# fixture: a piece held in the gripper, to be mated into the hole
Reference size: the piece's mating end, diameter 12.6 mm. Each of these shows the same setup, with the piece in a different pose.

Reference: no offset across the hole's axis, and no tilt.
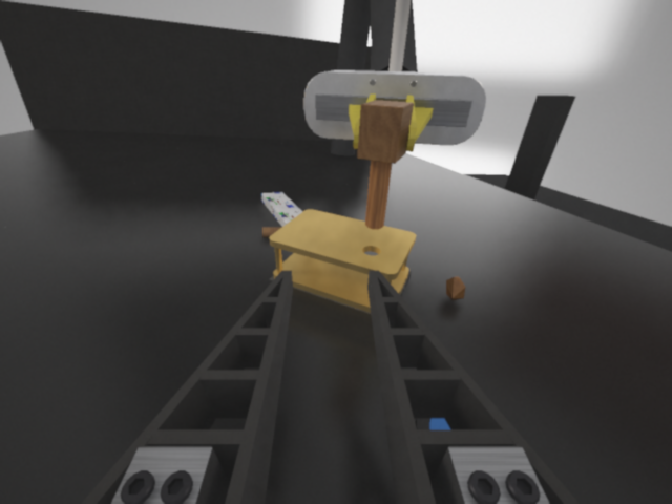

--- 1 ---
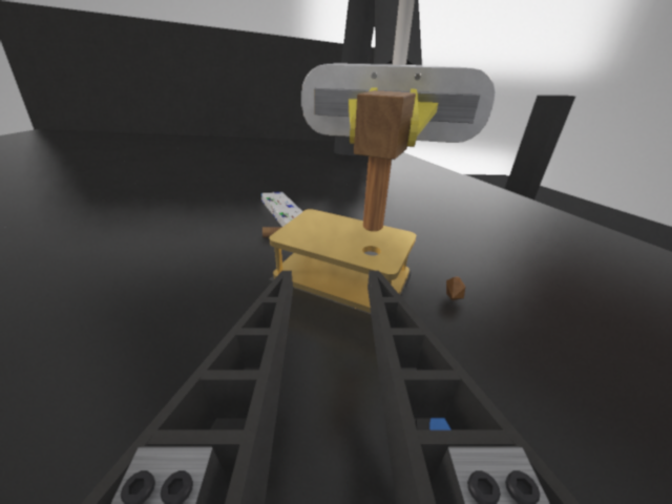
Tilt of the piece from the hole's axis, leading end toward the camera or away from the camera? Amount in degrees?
0 degrees
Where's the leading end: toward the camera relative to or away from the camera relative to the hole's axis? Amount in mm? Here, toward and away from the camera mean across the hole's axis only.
13.6 mm toward
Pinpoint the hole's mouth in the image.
x=371, y=250
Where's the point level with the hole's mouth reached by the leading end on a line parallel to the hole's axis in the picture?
x=369, y=261
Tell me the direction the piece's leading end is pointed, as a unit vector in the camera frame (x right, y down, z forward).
[-0.02, 0.82, 0.57]

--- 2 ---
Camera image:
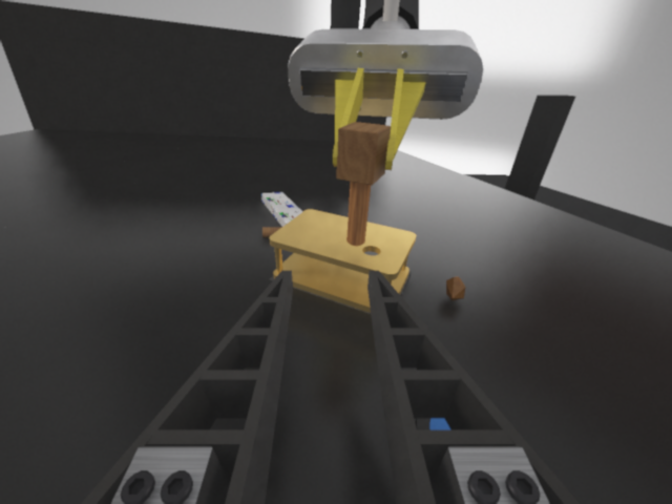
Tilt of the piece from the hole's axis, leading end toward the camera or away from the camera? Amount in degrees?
0 degrees
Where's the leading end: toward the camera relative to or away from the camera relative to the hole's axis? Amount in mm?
4.3 mm toward
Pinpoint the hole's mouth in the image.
x=371, y=250
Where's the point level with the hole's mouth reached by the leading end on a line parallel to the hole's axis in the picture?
x=354, y=252
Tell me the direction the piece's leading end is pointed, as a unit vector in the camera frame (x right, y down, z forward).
[-0.03, 0.82, 0.57]

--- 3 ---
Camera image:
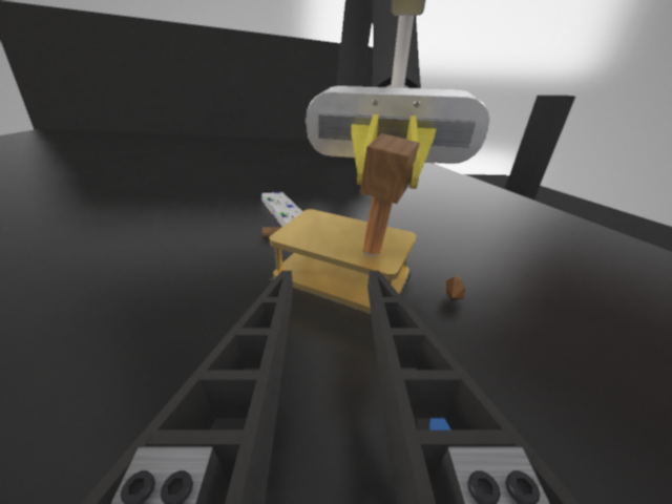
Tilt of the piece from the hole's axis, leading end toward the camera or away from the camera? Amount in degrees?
7 degrees away
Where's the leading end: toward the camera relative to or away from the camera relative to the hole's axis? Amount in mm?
3.3 mm toward
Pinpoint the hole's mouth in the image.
x=371, y=250
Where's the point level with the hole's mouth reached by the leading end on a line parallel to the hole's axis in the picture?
x=371, y=253
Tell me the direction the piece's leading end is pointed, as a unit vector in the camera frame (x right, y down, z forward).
[-0.07, 0.74, 0.67]

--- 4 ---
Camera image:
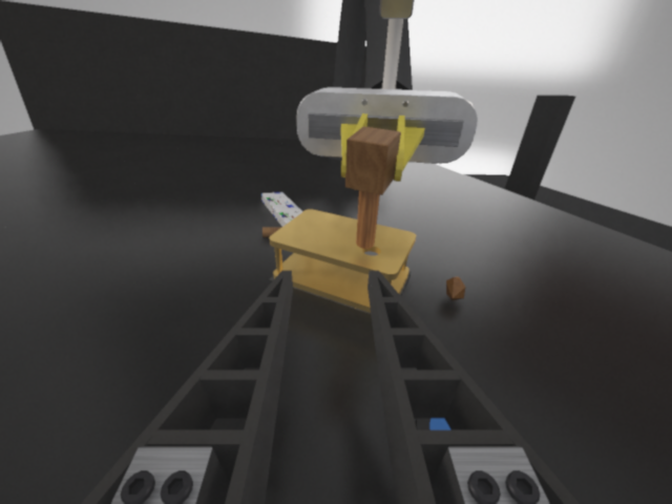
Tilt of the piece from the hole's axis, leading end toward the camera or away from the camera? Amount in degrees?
7 degrees away
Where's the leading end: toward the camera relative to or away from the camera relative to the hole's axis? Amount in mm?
3.0 mm toward
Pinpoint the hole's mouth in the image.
x=371, y=250
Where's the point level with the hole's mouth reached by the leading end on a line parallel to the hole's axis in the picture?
x=364, y=252
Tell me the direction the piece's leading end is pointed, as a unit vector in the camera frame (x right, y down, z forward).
[0.01, 0.75, 0.66]

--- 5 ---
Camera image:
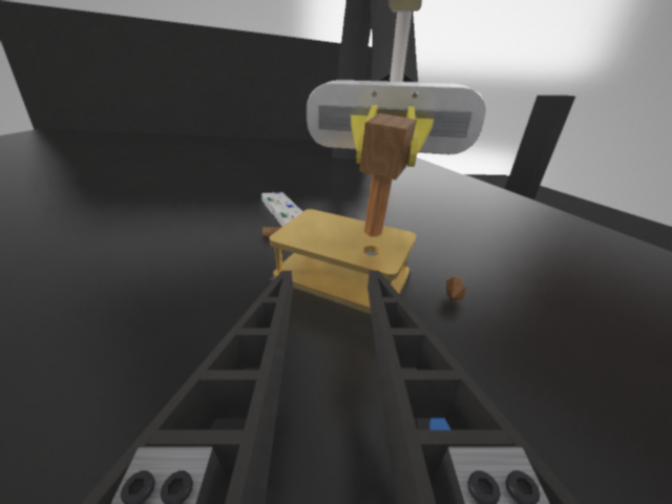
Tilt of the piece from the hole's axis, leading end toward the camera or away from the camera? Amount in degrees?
5 degrees away
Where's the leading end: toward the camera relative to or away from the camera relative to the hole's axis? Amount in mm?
4.4 mm away
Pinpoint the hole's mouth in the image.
x=371, y=250
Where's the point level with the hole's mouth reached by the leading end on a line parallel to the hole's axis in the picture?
x=371, y=247
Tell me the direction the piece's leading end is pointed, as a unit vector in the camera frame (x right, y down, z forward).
[-0.05, 0.77, 0.64]

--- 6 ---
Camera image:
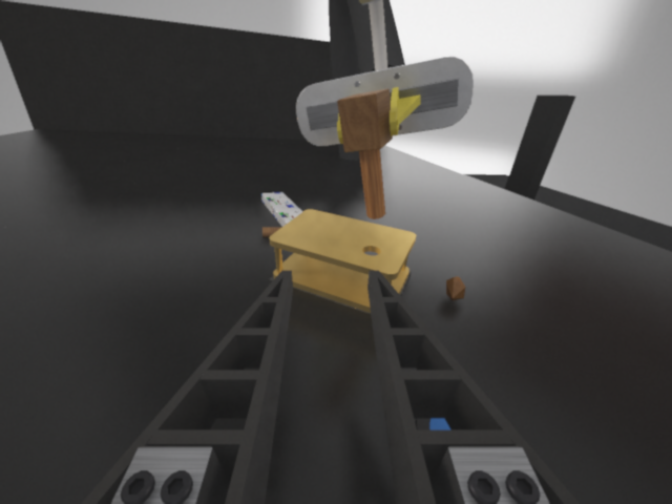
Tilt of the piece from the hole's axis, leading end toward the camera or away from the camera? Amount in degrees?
1 degree toward
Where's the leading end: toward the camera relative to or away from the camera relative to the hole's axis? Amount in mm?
5.6 mm away
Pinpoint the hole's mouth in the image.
x=371, y=250
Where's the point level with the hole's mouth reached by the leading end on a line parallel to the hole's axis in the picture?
x=372, y=246
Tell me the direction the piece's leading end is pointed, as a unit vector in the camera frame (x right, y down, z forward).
[0.18, 0.84, 0.51]
